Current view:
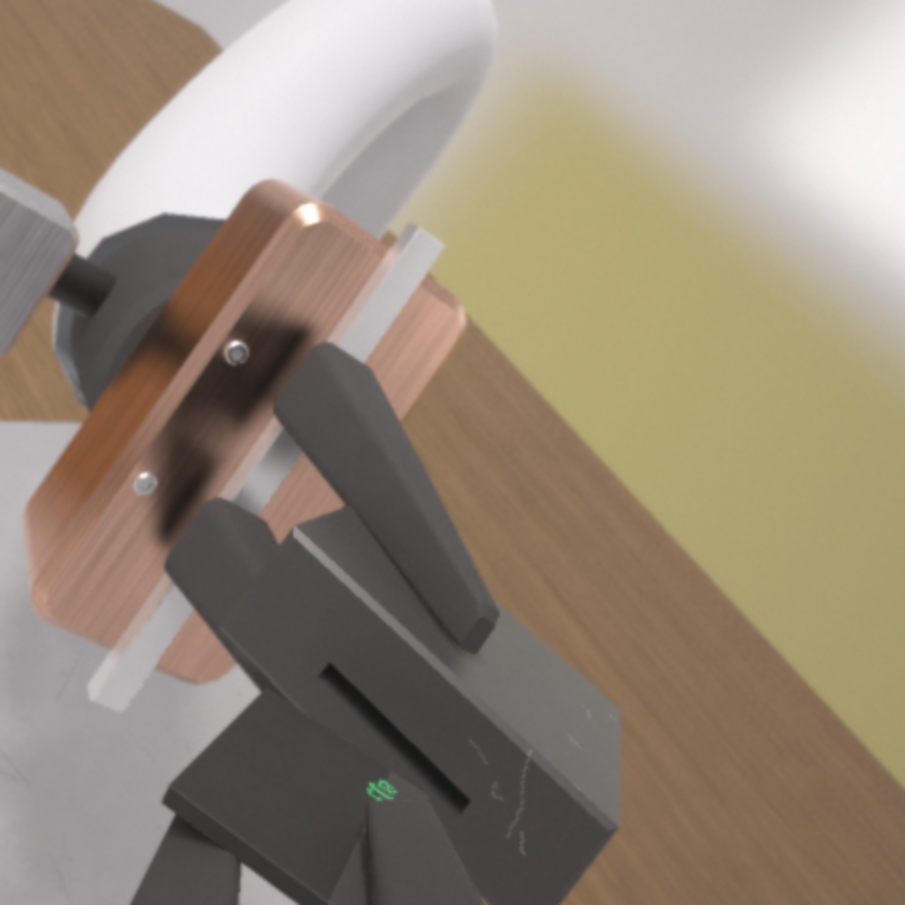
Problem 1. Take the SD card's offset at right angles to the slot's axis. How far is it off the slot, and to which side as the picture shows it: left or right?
4.4 mm to the left

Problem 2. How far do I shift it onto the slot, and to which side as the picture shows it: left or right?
4.4 mm to the right

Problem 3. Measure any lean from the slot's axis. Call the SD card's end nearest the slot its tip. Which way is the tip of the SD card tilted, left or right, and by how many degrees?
Left, 2 degrees

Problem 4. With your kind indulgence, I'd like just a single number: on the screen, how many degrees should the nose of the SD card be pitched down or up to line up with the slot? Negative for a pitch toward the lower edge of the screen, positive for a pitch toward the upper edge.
-2°

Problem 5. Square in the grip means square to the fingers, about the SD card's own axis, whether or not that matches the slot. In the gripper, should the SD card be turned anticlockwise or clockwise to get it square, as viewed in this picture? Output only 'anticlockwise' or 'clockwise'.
anticlockwise

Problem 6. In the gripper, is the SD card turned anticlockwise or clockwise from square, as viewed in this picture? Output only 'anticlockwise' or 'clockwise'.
clockwise

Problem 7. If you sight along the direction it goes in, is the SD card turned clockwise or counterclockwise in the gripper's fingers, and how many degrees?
Clockwise, 27 degrees

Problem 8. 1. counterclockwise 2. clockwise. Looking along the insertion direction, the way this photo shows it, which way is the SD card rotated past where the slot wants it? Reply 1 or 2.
1

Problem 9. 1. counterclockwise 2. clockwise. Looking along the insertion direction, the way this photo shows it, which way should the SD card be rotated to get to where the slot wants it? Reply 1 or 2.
2

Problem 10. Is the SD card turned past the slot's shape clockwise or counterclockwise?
counterclockwise

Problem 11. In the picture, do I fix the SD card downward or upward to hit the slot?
Fix it downward in the picture.
